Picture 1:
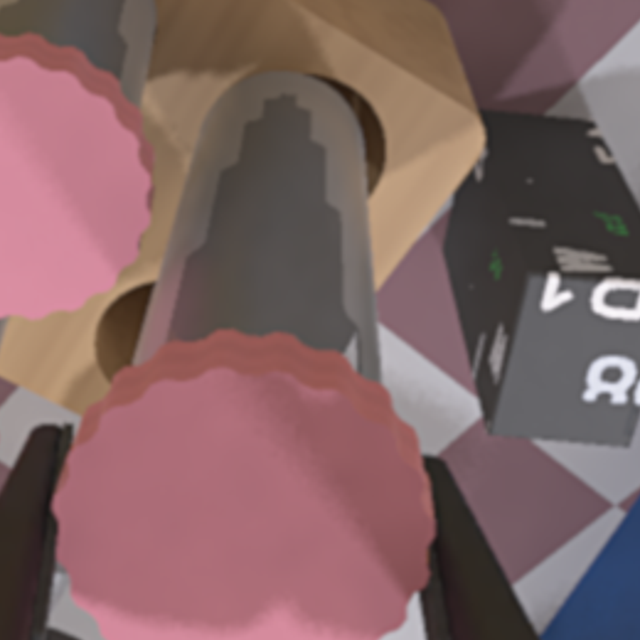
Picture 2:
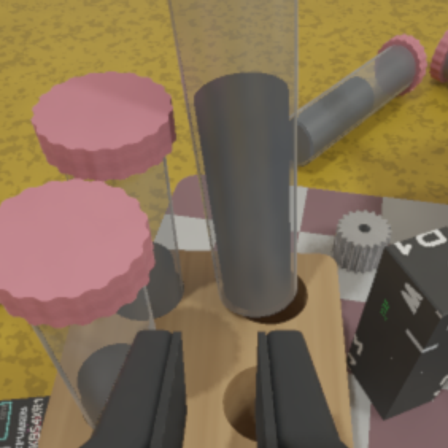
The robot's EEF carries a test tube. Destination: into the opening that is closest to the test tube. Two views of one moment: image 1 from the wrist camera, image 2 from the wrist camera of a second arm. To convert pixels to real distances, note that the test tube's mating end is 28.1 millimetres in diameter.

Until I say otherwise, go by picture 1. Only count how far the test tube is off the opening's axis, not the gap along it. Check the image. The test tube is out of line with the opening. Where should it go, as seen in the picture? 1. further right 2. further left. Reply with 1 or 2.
1

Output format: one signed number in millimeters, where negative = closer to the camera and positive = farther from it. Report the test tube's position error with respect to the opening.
-1.7

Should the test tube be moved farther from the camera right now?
Yes

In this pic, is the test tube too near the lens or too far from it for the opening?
Too near

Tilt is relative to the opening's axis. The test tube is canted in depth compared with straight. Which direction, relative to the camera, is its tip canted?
Away from the camera

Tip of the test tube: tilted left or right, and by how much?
Right by 2°

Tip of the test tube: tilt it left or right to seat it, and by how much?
Left by 2°
